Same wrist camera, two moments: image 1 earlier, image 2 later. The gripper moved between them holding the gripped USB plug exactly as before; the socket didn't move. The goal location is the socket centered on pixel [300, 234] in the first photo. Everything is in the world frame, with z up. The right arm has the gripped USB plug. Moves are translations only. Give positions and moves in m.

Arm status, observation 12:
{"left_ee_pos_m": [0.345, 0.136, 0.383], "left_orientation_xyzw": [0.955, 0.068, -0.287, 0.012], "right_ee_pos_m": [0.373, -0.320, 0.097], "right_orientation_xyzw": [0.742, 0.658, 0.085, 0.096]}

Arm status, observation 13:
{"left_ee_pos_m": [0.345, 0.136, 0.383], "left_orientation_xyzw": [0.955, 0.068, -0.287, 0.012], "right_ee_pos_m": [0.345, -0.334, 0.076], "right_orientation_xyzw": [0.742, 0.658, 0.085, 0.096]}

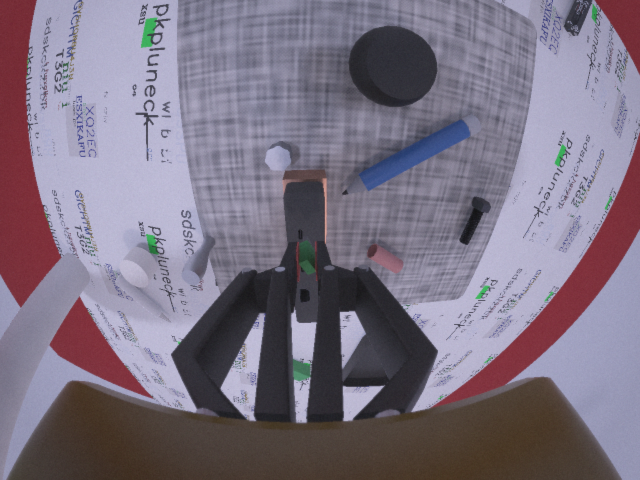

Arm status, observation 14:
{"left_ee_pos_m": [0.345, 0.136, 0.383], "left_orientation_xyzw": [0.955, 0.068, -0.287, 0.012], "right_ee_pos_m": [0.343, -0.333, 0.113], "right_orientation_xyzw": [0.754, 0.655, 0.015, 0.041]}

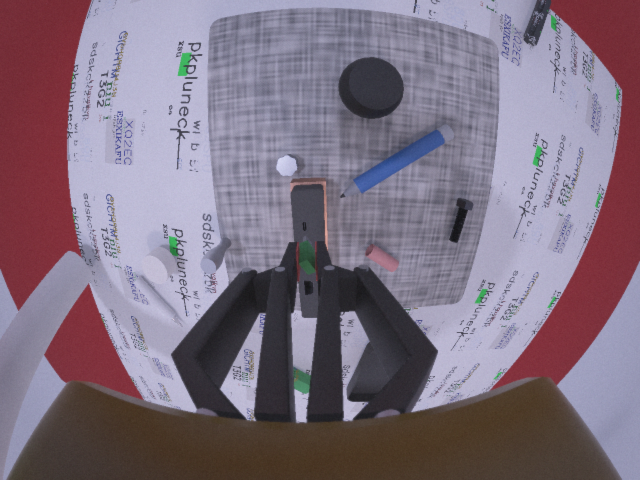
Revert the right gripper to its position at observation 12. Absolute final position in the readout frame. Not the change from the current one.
[0.373, -0.320, 0.097]
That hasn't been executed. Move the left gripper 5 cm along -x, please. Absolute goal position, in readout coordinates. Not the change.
[0.295, 0.136, 0.383]
